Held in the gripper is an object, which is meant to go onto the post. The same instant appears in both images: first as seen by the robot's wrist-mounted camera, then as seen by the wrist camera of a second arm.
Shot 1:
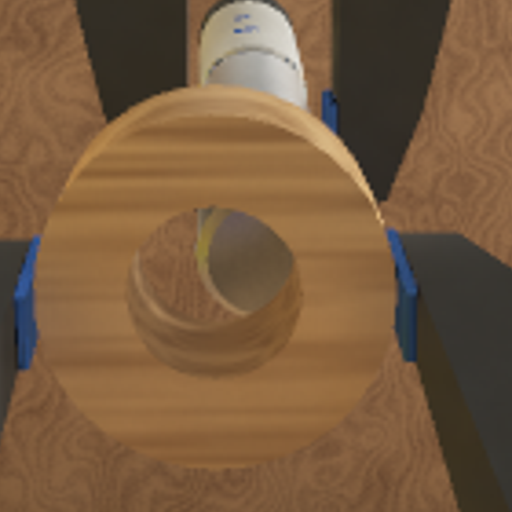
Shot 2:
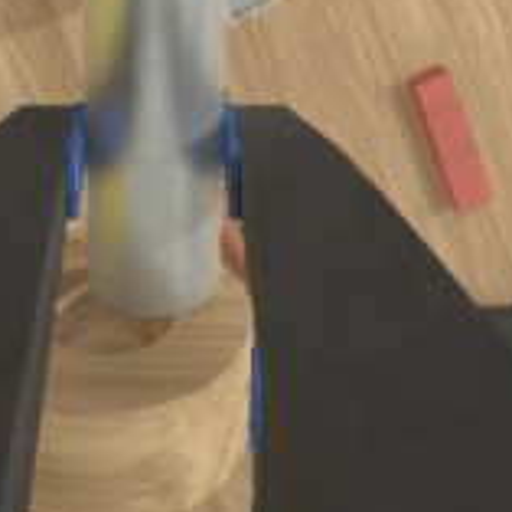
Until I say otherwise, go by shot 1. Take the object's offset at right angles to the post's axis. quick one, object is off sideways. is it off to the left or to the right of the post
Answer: to the left
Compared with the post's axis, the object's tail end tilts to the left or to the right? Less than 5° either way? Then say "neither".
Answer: neither
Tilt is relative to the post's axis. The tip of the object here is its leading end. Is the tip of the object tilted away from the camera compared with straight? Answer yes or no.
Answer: yes
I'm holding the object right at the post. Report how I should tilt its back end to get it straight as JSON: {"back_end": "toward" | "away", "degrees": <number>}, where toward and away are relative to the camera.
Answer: {"back_end": "away", "degrees": 6}
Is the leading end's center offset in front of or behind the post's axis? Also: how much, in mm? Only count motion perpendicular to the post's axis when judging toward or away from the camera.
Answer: In front, 3.4 mm
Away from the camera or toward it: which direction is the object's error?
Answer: Toward the camera.
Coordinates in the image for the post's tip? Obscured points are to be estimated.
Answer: [268, 259]
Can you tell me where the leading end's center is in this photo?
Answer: [216, 244]
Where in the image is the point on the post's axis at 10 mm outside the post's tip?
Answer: [272, 299]
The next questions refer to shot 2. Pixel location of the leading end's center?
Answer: [106, 307]
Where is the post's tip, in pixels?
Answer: [153, 277]
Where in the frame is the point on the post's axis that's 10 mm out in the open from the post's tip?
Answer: [153, 337]
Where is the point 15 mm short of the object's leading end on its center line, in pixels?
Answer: [104, 406]
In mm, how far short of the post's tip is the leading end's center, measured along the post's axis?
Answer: 2.3 mm
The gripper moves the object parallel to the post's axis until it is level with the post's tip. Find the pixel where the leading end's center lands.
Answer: [106, 293]
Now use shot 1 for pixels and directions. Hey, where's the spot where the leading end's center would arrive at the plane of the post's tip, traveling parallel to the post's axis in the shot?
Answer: [216, 236]
